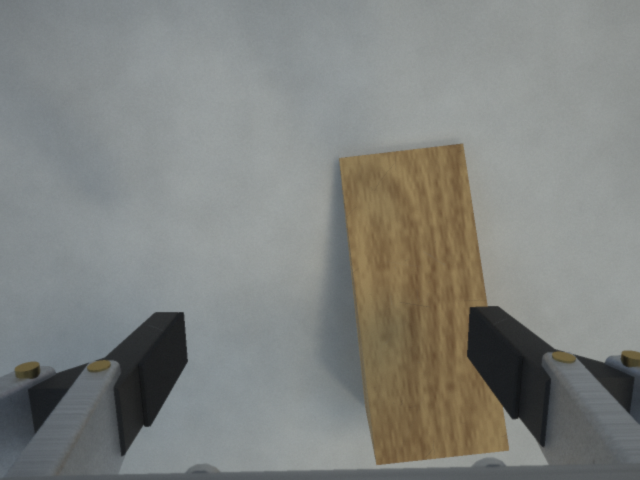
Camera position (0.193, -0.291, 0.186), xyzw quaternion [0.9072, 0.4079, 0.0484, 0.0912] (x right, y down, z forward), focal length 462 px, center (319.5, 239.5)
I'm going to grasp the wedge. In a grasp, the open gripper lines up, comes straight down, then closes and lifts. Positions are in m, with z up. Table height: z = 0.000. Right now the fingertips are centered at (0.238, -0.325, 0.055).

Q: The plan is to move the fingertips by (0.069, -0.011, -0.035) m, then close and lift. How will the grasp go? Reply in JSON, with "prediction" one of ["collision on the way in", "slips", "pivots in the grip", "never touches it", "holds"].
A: {"prediction": "holds"}
